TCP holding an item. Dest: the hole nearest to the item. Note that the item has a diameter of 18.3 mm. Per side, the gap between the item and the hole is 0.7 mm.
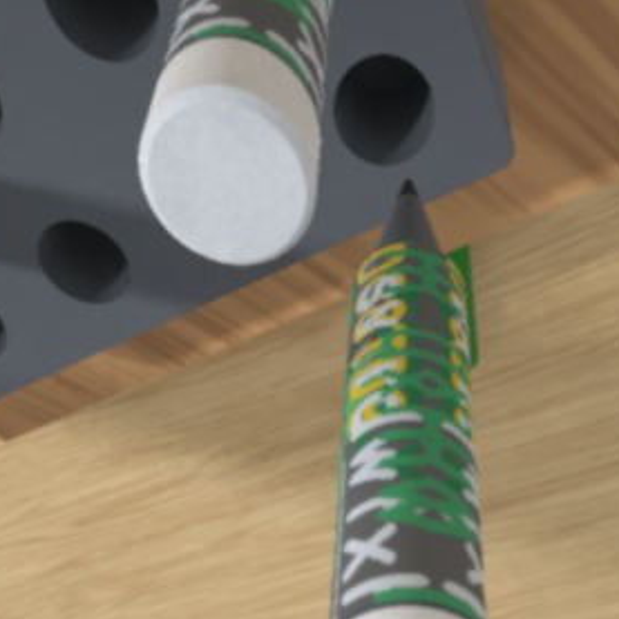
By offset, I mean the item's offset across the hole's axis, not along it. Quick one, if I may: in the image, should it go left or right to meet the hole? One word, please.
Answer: left

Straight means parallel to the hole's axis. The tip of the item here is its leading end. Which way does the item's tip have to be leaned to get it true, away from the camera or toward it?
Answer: Toward

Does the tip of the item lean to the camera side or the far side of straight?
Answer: It leans to the far side, by 3°.

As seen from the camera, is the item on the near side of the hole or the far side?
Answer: far

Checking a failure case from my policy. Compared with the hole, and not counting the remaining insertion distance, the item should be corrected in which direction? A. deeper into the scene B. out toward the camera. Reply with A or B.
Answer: B
